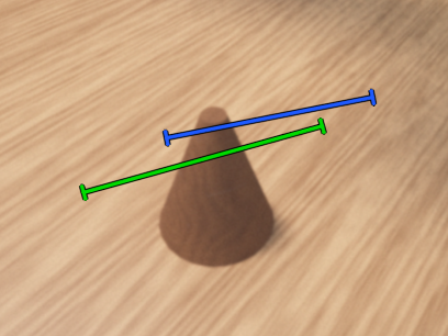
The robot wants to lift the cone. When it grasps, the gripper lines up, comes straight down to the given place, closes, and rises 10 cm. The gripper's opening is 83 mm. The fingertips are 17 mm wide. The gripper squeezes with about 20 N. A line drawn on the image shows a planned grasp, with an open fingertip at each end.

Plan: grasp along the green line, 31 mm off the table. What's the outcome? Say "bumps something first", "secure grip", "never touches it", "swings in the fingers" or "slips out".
secure grip
